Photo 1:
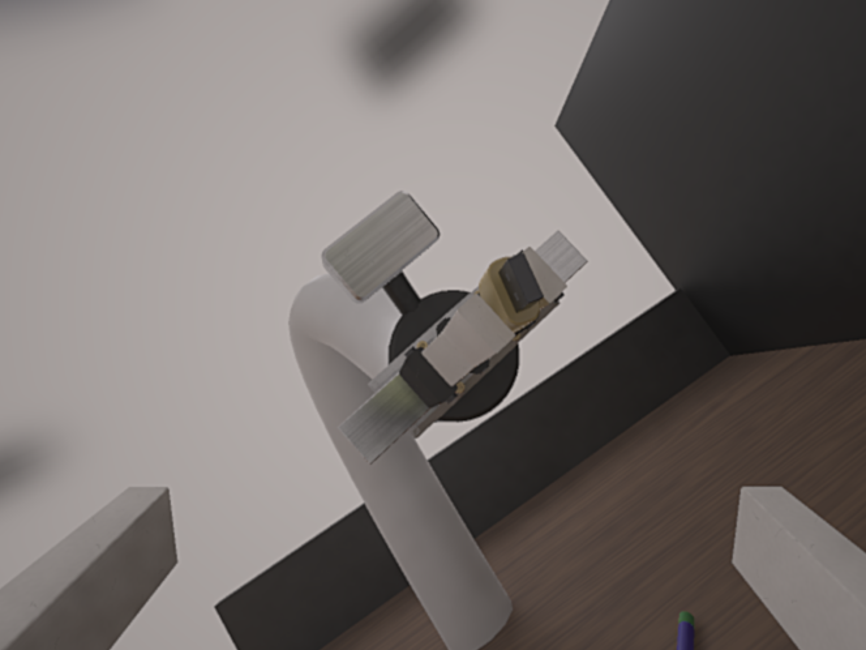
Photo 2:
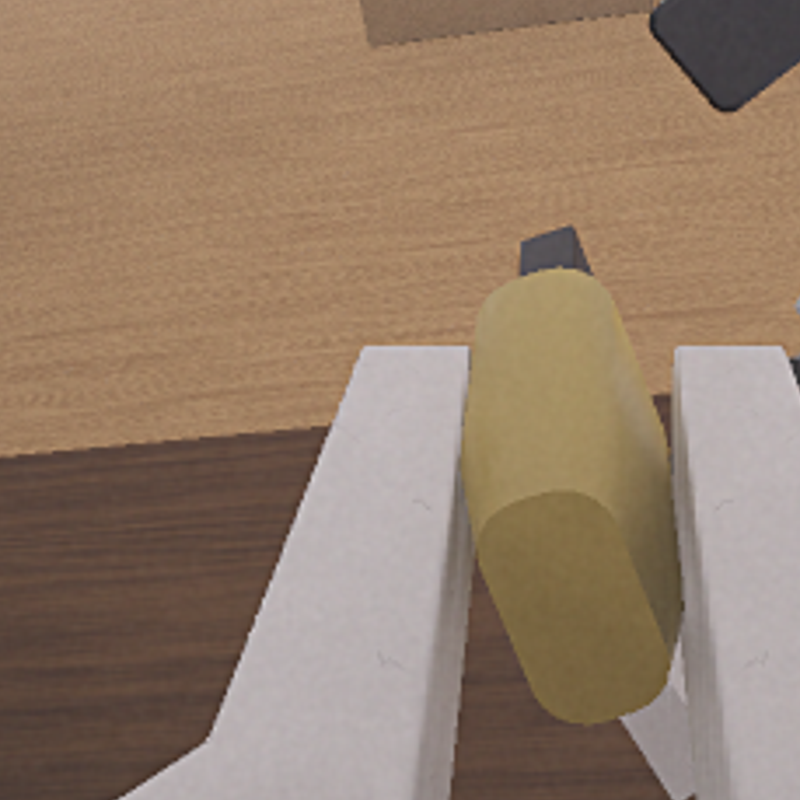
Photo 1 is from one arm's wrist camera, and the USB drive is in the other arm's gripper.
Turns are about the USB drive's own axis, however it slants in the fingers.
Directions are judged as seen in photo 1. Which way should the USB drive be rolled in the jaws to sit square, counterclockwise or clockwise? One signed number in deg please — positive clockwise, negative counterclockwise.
-19.8

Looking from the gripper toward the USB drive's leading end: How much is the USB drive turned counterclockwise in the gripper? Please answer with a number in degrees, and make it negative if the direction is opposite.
19.8

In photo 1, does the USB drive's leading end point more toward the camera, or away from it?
toward

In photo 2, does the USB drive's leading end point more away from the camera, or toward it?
away

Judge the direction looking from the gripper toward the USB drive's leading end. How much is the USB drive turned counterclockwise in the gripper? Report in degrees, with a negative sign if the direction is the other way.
19.8
